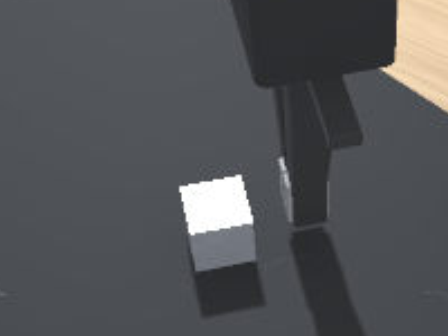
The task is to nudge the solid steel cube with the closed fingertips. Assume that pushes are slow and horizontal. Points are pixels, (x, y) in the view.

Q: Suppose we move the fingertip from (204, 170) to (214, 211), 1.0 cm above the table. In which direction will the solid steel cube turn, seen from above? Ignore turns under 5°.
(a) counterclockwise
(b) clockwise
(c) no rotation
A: c
